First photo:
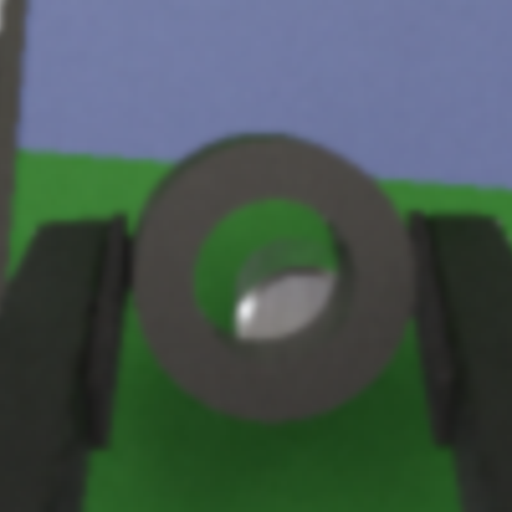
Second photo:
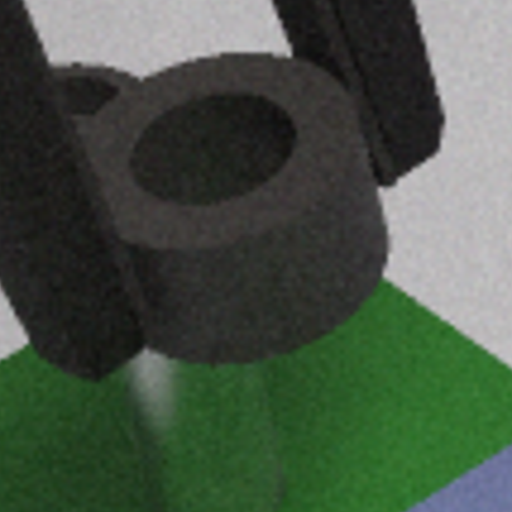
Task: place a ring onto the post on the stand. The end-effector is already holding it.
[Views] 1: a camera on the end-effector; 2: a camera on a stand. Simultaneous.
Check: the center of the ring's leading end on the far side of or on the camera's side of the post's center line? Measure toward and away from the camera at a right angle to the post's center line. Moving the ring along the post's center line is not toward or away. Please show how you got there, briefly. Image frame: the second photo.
Leading end at (247, 265), post at (165, 268)
Gap along the axis ≈ 0.7 mm
Pushed straight on, it lands at (249, 275)
Its miss has a component of 24.1 px towards the camera
Scale that way ≈ 10.93 px/mm
Offset = 24.1 / 10.93 = 2.2 mm
Final answer: camera's side
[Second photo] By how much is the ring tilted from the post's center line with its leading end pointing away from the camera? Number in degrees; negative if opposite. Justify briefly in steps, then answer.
Leading end at (247, 265)
10 mm back along its center line: (208, 133)
If it were straight, that would be at (217, 126)
The difference has a component of 4.8 px towards the camera
At about 10.71 px/mm, that's 4.8 / 10.71 = 0.4 mm
Its back end leans asin(0.4 / 10) = 2° that way, so its leading end points away from the camera
Final answer: 2
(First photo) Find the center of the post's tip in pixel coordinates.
(303, 331)
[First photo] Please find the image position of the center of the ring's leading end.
(261, 264)
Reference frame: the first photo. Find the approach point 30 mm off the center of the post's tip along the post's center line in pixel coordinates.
(327, 423)
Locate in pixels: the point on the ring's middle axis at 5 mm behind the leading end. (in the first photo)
(268, 273)
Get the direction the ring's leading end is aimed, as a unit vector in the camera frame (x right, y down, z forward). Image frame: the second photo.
[0.28, 0.80, 0.54]
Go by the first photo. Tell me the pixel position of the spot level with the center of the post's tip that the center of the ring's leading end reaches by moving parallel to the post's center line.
(260, 262)
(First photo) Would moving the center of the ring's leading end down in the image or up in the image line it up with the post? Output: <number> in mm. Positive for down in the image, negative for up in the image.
4.3
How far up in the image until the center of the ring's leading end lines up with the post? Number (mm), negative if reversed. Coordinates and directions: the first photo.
-4.3
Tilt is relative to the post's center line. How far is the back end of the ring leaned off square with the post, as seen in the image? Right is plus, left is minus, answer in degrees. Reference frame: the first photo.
4°
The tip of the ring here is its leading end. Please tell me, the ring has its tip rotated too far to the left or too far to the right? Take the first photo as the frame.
Too far to the left.
